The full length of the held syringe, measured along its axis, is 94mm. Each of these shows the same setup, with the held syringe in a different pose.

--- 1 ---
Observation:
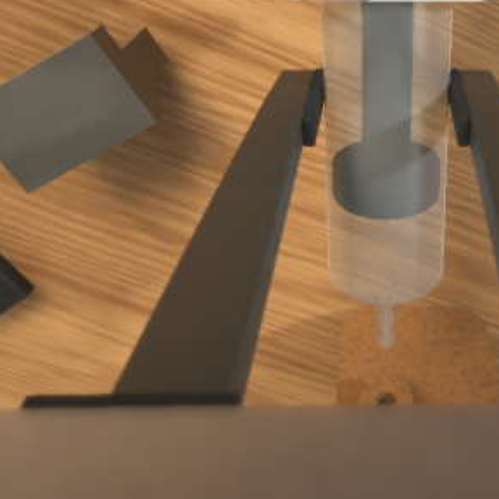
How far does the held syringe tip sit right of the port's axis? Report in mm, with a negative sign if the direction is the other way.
0
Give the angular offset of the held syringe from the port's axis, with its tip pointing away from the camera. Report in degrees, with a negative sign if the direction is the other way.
0
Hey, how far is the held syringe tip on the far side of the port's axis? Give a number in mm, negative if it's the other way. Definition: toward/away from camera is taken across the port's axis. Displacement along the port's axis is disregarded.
0
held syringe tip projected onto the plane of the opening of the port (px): (385, 400)

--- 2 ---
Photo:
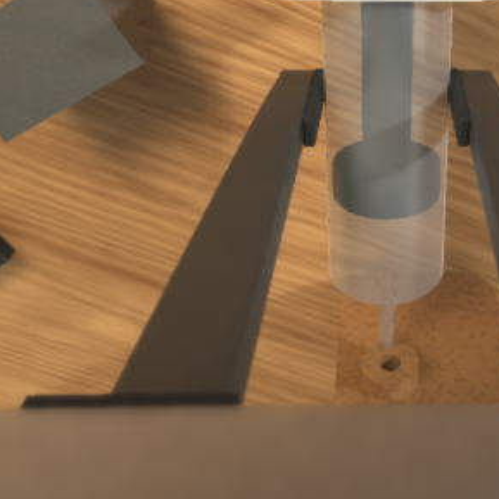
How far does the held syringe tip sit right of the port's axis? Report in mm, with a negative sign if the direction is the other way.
-1
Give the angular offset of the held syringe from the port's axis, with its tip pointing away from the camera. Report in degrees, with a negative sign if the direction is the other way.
0
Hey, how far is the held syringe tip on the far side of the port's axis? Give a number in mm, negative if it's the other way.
5
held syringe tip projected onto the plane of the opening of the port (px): (385, 343)

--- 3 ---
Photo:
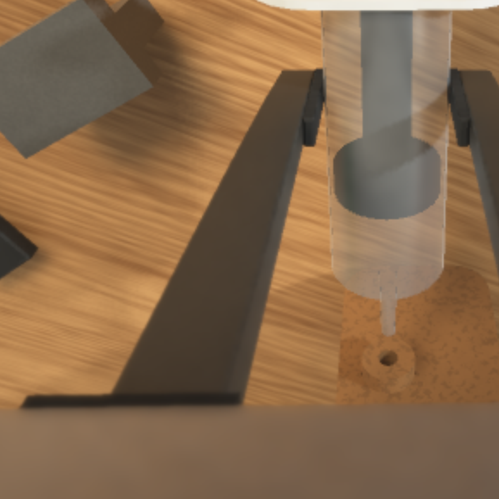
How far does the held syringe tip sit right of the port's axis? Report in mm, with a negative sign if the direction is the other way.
0
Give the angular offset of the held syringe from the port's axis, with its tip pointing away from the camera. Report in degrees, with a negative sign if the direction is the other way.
0
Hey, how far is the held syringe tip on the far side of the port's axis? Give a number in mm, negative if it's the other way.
0
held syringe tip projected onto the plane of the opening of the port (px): (388, 358)

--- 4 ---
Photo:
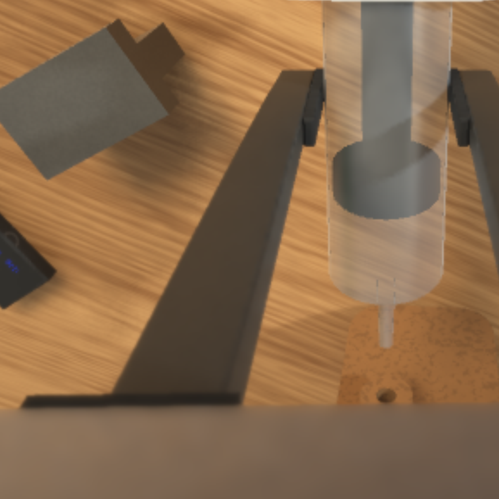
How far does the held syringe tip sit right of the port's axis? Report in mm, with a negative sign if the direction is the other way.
0
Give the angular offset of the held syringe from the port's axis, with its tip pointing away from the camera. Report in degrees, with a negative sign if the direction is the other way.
0
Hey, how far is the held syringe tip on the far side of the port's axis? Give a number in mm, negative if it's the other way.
-2
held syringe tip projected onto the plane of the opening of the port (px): (385, 401)

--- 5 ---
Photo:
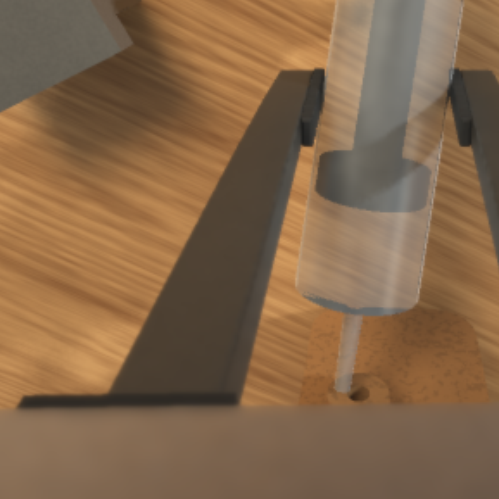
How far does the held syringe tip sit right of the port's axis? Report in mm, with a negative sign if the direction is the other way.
-3
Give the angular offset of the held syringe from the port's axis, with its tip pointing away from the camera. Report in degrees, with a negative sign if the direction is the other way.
-10
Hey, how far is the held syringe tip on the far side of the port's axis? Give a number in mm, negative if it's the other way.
0
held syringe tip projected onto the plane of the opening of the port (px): (341, 392)

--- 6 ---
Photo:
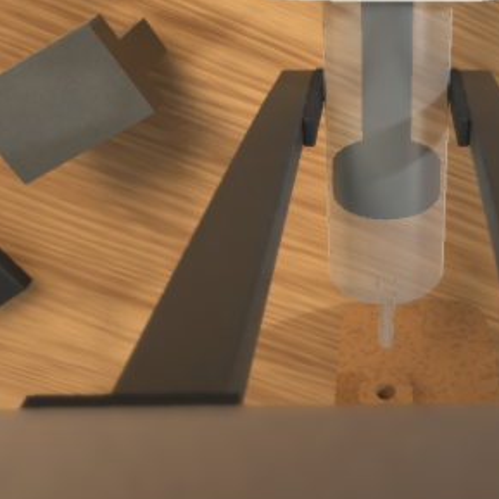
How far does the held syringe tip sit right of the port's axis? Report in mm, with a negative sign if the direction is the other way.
0
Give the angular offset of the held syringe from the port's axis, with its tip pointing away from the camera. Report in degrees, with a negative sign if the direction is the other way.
0
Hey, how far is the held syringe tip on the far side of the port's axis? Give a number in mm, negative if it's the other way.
0
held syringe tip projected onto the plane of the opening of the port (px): (385, 391)

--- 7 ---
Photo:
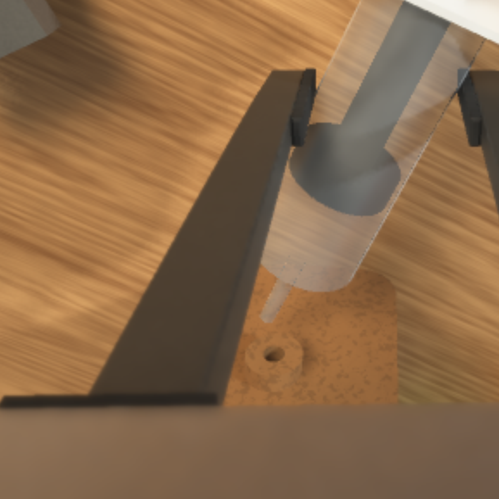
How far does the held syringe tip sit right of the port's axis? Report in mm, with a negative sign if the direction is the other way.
-2
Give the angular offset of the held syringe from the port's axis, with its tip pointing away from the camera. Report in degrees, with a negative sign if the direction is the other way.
4
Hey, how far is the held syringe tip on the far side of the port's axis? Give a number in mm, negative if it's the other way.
6
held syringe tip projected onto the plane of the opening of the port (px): (266, 334)

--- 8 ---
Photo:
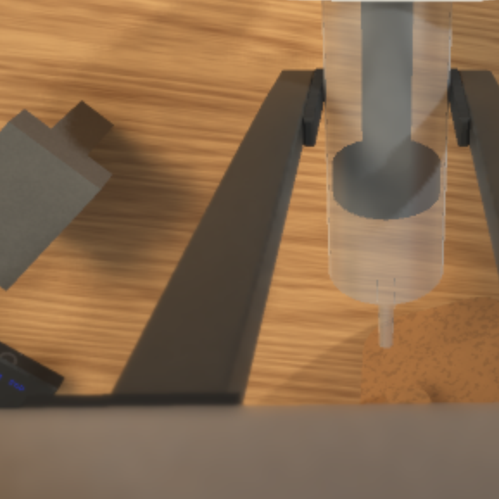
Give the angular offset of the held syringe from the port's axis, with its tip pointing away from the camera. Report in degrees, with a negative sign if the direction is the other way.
6
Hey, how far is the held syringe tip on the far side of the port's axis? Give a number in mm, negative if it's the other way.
6
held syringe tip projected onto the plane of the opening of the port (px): (402, 388)
